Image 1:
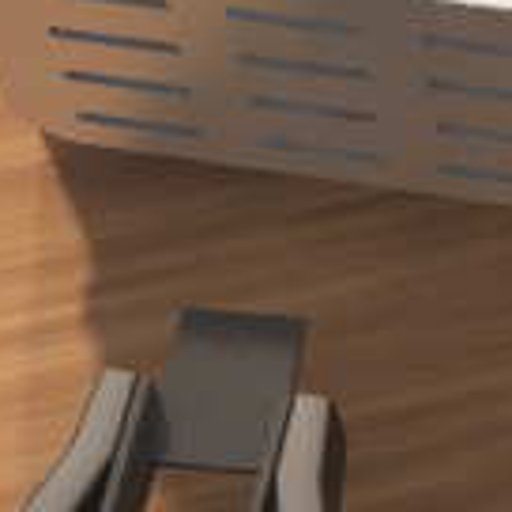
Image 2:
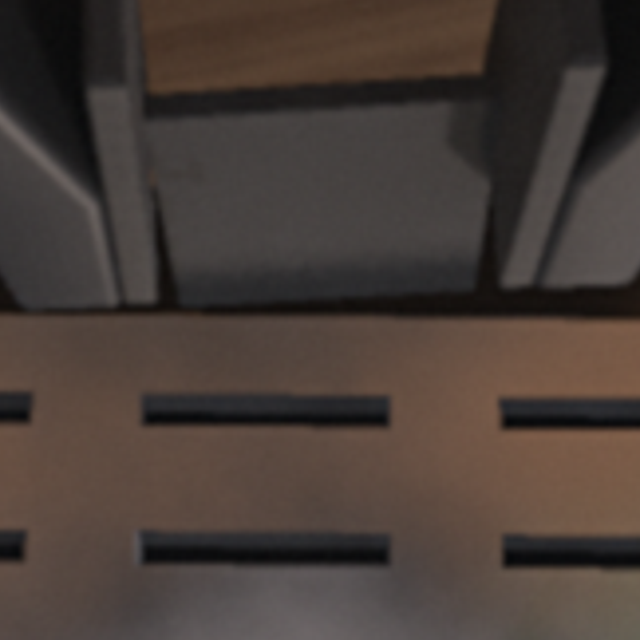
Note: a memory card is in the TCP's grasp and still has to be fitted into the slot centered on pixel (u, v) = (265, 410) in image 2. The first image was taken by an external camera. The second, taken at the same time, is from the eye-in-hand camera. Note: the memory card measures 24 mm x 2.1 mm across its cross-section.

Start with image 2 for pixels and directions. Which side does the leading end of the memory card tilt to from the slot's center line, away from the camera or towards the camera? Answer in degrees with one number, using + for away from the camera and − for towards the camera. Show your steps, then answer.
If it were straight, the memory card would be seen about 23° from end-on
It's seen about 23° from end-on
Its tail end leans 23 - 23 = 0°
Answer: 0
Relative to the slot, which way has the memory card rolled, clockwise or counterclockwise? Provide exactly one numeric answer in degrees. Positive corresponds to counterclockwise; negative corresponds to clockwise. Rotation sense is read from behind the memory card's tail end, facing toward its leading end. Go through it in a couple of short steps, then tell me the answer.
Across its leading end, its midline runs from (181, 295) to (472, 278)
Matched to the slot, that would run from (180, 287) to (472, 286)
So it's rolled about 3° counterclockwise
Answer: 3
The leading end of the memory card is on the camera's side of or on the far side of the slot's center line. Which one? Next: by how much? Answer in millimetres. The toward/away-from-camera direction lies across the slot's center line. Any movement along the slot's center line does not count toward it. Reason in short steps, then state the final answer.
Image 2: leading end at (326, 287), slot at (265, 410)
Image 1: leading end at (245, 314), slot at (320, 151)
Let g be the gap along the axis, d the offset away from image 2's camera, and s the offset to the right in image 2
s ≈ 5.0 mm
In image 2 it looks 10.1 mm out along the axis: 0.33 g + 0.94 d - 0.04 s = 10.1
In image 1 it looks 32.8 mm out along the axis: 0.87 g + 0.48 d + 0.11 s = 32.8
Solving: g = 38.5 mm, d = -2.6 mm
Answer: camera's side, 2.6 mm
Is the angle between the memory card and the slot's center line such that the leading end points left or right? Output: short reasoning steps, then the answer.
Leading end at (326, 287)
30 mm back along its center line: (322, 109)
If it were straight, that would be at (340, 113)
The difference has a component of 17.7 px left
At about 14.85 px/mm, that's 17.7 / 14.85 = 1.2 mm
Its tail end leans asin(1.2 / 30) = 2° that way, so its leading end points right
Answer: right
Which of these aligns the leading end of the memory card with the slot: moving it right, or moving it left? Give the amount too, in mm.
left, 5.0 mm
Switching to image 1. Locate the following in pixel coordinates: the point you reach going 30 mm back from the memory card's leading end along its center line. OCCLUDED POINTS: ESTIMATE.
(212, 459)
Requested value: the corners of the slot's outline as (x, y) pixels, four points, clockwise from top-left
(255, 136), (384, 155), (386, 165), (258, 146)
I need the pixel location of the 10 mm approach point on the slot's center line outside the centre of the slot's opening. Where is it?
(308, 195)
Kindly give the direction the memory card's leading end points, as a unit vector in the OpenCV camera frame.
[0.19, -0.84, 0.51]
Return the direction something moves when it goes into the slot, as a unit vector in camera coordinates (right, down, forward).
[0.23, -0.83, 0.50]
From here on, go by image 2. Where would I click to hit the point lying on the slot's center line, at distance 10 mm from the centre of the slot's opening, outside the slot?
(265, 376)
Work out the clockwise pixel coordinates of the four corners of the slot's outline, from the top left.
(141, 392), (390, 395), (390, 428), (140, 425)
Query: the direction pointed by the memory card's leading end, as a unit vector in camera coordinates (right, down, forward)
[0.04, 0.27, 0.96]
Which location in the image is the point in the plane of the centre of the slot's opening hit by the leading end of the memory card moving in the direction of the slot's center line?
(314, 435)
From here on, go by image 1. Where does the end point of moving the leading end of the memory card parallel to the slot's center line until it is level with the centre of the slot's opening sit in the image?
(294, 140)
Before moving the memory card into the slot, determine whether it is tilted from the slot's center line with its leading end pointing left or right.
left
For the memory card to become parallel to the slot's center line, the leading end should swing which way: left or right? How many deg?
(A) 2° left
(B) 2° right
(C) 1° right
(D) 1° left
B
